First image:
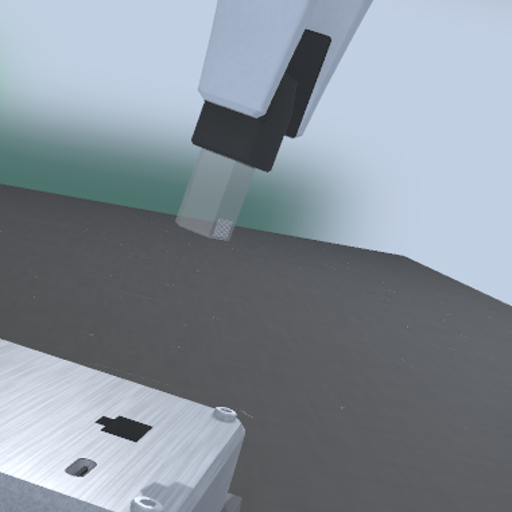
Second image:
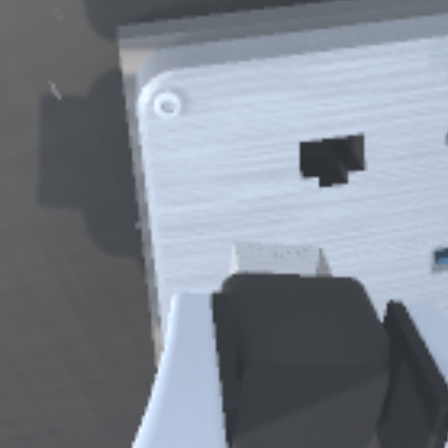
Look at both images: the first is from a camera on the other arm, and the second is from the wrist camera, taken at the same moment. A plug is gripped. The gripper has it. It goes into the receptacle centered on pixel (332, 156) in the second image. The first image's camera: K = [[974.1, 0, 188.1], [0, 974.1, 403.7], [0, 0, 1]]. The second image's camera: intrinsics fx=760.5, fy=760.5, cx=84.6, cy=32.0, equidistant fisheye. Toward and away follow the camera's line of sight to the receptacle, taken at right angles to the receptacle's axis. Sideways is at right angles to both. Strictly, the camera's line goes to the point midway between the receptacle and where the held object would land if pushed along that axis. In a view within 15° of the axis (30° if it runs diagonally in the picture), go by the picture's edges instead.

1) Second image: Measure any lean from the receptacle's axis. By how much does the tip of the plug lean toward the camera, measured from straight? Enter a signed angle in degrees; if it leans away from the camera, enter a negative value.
-4.9°
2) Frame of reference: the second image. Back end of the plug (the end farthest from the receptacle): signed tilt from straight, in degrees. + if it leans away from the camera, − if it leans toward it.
-4.9°
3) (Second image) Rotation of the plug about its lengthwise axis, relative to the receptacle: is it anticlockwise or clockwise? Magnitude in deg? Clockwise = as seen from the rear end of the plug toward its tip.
Clockwise, 11.0 degrees
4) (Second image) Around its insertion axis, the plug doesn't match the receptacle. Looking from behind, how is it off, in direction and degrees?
Clockwise by 11.0°
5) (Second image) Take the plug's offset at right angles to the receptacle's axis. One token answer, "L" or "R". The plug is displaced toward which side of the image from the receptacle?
L
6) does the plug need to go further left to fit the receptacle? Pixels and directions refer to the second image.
no
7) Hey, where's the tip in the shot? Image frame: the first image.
(204, 233)
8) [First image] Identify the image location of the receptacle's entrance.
(127, 428)
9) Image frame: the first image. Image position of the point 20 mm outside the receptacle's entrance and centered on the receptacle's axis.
(154, 327)
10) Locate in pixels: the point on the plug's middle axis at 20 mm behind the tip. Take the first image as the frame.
(240, 132)
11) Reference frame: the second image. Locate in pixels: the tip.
(273, 265)
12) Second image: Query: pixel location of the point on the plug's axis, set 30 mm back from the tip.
(306, 394)
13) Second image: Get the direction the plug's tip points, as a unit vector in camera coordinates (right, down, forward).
[0.12, -0.14, 0.98]
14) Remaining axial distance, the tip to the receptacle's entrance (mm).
37.1 mm
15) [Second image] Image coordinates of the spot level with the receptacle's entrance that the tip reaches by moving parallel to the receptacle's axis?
(239, 163)
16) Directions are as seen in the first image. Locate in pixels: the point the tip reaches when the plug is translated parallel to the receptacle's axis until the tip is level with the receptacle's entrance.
(155, 410)
